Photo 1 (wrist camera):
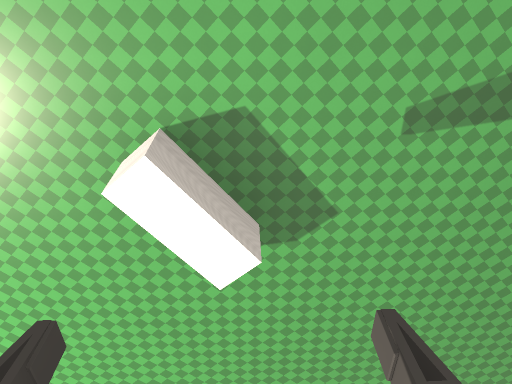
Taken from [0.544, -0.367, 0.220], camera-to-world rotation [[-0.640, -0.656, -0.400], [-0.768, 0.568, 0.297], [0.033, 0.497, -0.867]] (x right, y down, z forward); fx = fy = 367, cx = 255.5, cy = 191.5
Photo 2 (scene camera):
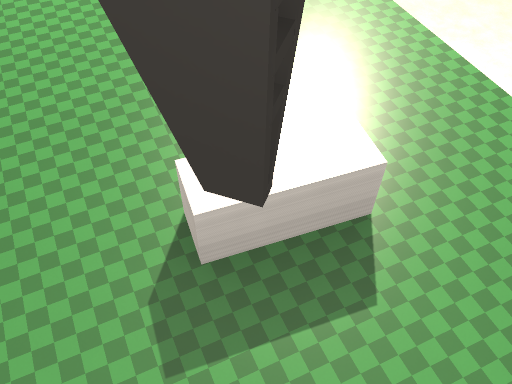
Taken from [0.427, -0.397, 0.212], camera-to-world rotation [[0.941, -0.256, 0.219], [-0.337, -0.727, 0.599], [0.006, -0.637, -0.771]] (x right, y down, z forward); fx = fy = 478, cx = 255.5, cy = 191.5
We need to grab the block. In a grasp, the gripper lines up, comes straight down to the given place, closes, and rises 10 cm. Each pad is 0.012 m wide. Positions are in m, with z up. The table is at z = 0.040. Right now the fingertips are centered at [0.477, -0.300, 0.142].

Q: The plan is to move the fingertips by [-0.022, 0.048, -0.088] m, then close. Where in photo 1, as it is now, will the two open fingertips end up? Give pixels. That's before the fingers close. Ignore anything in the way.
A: [107, 263] and [275, 258]

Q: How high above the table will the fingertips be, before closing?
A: 0.014 m

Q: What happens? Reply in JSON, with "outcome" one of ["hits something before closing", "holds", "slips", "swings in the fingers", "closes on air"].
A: {"outcome": "slips"}

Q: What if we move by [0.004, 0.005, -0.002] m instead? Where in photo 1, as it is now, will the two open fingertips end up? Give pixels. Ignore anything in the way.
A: [44, 331] and [351, 320]

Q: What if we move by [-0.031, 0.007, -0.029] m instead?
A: [143, 320] and [375, 312]
